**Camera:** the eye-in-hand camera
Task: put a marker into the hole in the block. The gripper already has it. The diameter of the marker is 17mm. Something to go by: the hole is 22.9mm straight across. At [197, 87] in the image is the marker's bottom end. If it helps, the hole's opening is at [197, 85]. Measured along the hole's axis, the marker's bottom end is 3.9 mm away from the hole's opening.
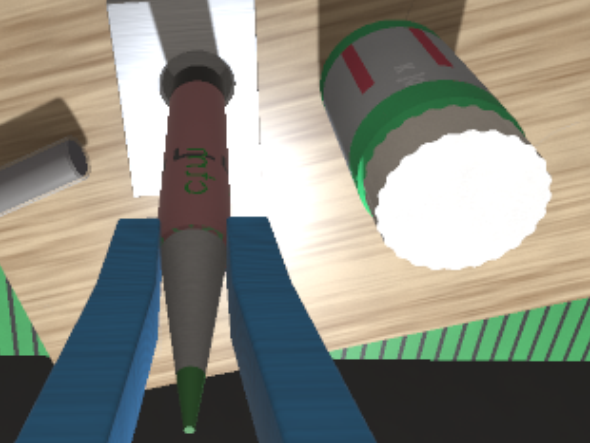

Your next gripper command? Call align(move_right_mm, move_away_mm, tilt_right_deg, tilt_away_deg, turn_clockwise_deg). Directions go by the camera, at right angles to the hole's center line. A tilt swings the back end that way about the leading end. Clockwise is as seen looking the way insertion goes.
align(-0.2, 1.4, 1, -2, 0)
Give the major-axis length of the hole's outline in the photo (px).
70
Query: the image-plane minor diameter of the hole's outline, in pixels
61
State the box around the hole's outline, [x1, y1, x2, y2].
[161, 53, 232, 115]
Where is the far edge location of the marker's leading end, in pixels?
[198, 107]
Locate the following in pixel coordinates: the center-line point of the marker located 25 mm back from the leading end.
[196, 132]
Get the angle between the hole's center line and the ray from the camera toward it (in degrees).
29
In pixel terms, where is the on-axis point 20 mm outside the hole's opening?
[197, 117]
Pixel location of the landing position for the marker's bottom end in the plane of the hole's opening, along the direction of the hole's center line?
[197, 81]
